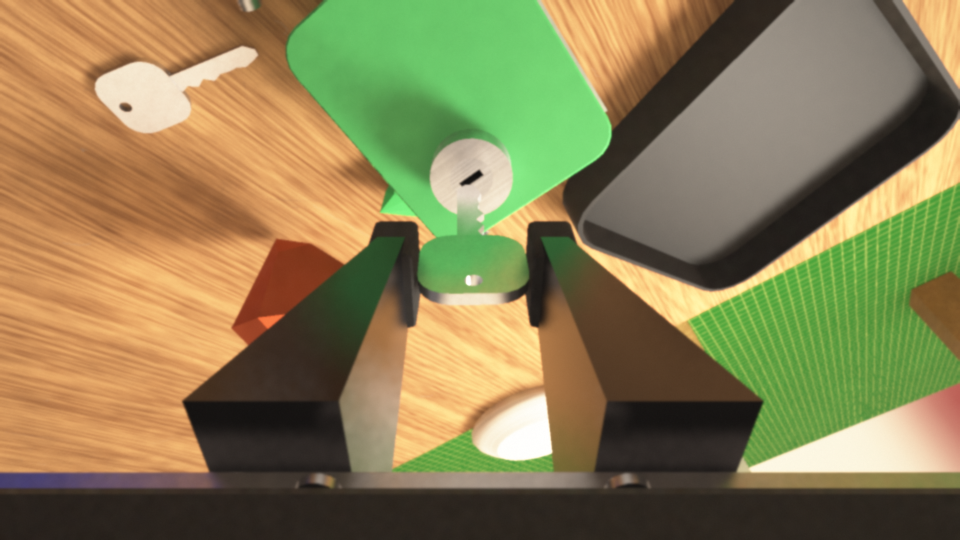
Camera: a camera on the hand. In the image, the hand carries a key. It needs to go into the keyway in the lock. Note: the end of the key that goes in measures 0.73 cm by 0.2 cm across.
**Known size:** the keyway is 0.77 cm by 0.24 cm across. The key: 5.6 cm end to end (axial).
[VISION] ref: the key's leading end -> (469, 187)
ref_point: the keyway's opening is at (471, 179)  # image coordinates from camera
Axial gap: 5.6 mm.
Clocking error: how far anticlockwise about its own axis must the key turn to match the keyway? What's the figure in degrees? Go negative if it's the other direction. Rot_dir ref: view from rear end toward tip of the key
36
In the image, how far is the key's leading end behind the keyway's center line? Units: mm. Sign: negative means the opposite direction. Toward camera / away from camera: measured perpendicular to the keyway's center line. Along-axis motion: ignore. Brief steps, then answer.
Tip at (469, 187), keyway at (471, 179)
Gap along the axis ≈ 5.6 mm
Pushed straight in, it lands at (469, 180)
Its miss has a component of 1.6 px away from the viewer
Scale that way ≈ 3.08 px/mm
Offset = 1.6 / 3.08 = 0.5 mm
So: 0.5
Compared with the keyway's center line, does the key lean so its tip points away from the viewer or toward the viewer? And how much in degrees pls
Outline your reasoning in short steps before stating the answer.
If it were straight, the key would be seen about 23° from end-on
It's seen about 25° from end-on
Its rear end leans 25 - 23 = 2° away from the viewer, so its tip points toward the viewer
So: Toward, 2°
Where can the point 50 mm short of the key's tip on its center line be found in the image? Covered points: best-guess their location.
(473, 284)
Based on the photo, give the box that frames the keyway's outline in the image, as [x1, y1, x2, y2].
[458, 168, 484, 189]
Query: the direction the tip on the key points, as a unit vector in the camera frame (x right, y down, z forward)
[-0.02, -0.56, 0.83]
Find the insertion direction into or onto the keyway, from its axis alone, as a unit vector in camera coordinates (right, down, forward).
[0.00, -0.53, 0.85]
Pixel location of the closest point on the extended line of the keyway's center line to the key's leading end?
(471, 186)
